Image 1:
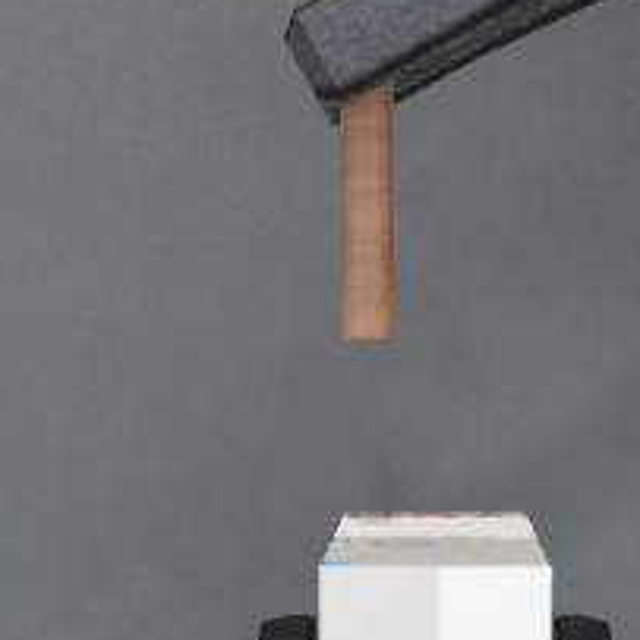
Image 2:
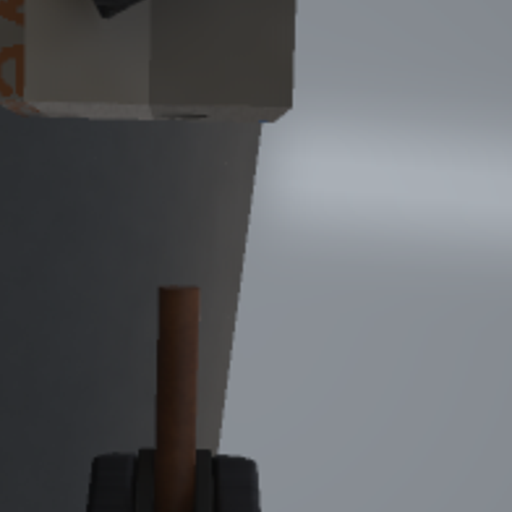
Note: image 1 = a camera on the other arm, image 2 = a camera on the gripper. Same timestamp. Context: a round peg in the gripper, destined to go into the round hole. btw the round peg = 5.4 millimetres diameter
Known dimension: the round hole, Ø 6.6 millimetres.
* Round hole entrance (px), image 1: (402, 543)
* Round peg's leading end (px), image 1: (368, 336)
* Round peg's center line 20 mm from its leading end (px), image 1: (367, 140)
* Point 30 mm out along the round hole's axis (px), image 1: (402, 254)
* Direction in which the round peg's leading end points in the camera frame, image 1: [0.00, 1.00, 0.06]
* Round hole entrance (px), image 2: (183, 116)
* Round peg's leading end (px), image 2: (179, 287)
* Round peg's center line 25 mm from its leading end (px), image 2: (174, 476)
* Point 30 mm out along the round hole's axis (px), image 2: (177, 356)
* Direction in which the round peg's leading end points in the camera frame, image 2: [0.03, -1.00, -0.09]
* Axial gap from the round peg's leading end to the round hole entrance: 21.6 mm
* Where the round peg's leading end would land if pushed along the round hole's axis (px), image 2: (183, 118)
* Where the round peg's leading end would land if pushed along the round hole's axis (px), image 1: (368, 543)
